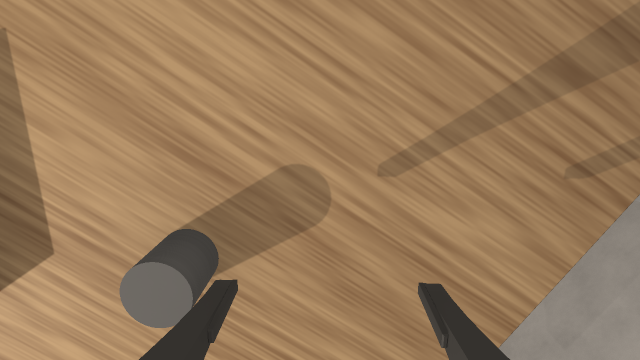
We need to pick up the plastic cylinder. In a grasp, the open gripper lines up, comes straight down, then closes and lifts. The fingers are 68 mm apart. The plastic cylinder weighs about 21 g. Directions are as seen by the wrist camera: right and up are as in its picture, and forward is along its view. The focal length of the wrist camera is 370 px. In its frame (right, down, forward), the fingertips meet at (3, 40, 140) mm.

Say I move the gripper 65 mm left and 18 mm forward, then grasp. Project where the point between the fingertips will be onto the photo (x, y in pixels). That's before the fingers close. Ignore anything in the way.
(175, 274)

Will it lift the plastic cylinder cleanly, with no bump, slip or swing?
Yes.

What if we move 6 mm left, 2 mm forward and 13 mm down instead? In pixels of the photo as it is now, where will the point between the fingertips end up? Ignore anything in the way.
(311, 318)

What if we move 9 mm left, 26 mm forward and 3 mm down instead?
(306, 276)
